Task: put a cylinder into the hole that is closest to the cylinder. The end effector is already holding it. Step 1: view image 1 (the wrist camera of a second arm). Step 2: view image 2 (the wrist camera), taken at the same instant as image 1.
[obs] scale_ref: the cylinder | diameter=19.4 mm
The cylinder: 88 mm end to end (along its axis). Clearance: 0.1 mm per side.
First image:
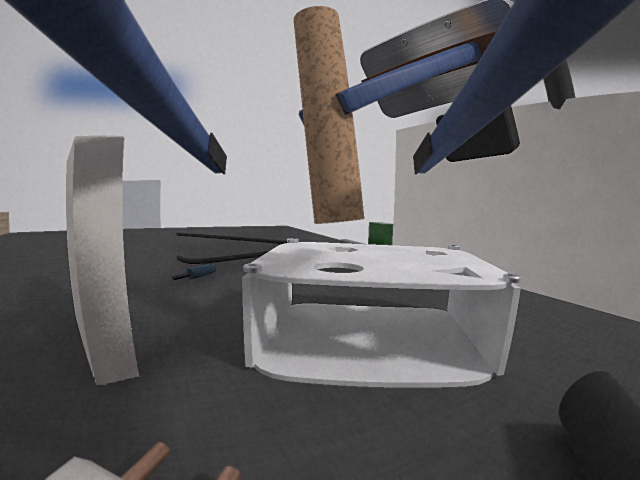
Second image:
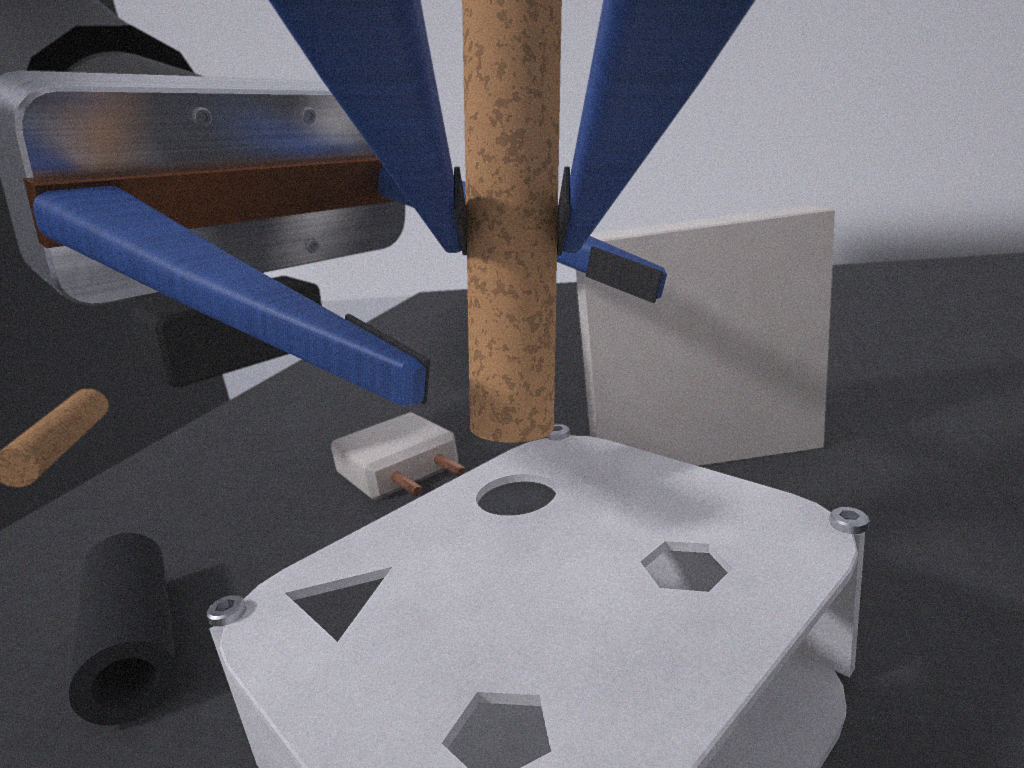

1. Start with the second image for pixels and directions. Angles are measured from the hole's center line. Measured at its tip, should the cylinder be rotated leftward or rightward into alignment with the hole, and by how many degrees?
Rightward, 7.2°
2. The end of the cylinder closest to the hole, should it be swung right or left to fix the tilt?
It should be swung right.
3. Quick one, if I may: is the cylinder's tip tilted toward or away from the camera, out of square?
Toward
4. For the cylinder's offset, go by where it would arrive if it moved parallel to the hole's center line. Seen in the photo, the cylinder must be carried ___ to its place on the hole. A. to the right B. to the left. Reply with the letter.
B
